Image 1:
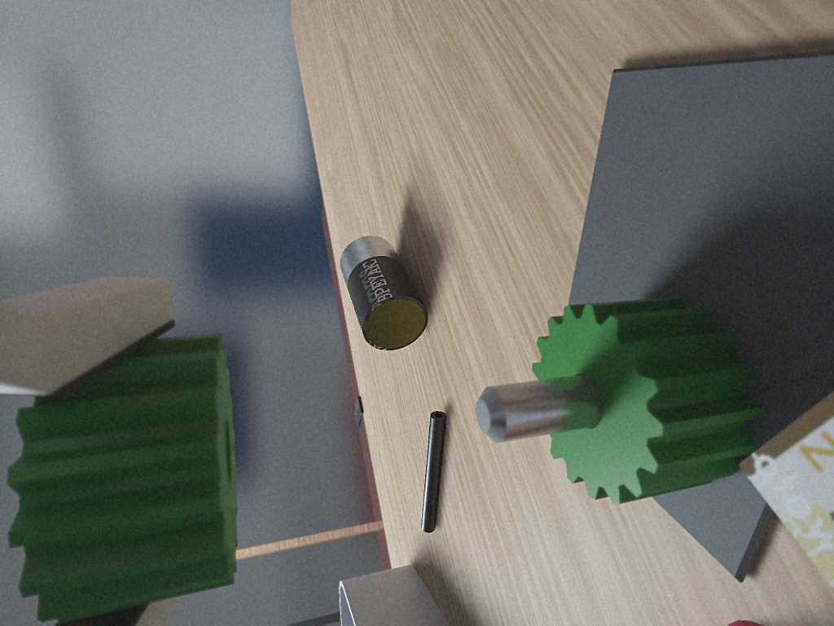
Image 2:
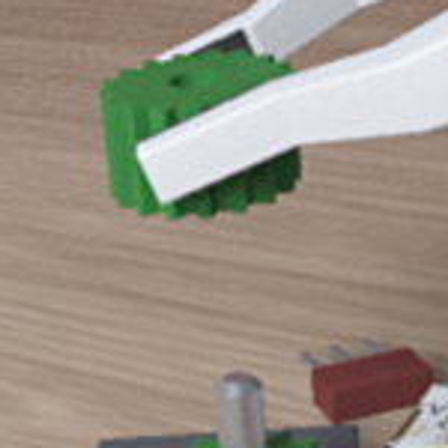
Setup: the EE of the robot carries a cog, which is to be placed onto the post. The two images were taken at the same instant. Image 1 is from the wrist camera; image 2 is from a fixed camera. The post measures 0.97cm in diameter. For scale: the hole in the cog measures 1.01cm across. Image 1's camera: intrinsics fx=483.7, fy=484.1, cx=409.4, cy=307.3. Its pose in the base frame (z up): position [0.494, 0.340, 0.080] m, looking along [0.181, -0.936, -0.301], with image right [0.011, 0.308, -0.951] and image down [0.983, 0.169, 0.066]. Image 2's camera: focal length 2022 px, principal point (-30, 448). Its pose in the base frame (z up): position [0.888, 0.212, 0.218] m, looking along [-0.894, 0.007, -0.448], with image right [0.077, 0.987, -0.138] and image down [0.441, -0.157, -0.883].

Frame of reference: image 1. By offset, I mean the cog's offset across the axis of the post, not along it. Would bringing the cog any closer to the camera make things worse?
No
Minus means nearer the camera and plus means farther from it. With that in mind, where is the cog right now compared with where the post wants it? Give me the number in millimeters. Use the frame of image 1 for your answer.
+3.1 mm
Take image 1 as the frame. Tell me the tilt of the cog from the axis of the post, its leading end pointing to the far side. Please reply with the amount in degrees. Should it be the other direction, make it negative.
0.0
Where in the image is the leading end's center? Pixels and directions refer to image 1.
(228, 451)
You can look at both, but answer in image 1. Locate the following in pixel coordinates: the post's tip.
(482, 415)
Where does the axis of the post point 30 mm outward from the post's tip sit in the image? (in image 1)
(305, 442)
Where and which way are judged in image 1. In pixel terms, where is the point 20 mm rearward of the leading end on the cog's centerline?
(76, 473)
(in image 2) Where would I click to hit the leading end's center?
(205, 185)
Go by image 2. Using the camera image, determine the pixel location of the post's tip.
(237, 377)
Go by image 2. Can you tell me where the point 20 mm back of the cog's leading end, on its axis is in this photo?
(196, 82)
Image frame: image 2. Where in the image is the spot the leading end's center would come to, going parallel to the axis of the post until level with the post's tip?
(223, 381)
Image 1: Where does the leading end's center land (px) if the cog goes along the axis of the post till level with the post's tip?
(475, 415)
